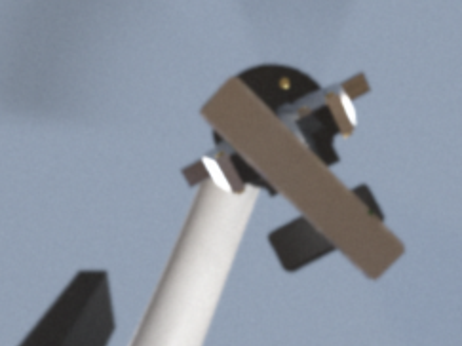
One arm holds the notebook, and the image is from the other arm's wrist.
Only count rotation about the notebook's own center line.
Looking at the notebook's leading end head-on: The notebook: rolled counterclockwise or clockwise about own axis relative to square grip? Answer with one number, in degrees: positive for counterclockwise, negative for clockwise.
17.8
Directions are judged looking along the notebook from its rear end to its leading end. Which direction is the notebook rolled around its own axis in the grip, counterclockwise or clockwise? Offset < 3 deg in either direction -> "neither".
clockwise
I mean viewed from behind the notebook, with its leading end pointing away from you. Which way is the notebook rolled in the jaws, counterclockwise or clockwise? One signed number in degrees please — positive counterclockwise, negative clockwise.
-17.8
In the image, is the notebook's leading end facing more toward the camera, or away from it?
toward
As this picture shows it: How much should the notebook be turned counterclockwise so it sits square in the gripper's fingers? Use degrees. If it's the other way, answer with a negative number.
-17.8
